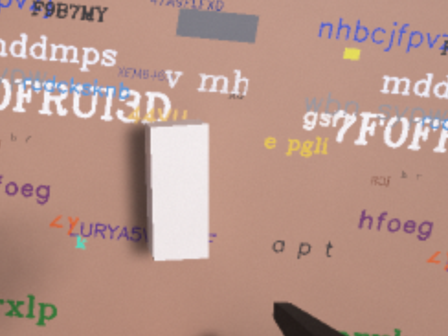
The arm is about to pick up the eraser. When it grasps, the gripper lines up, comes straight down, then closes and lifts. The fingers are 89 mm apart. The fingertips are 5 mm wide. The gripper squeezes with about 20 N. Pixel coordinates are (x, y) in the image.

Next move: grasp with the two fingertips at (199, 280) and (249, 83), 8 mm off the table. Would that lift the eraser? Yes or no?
No
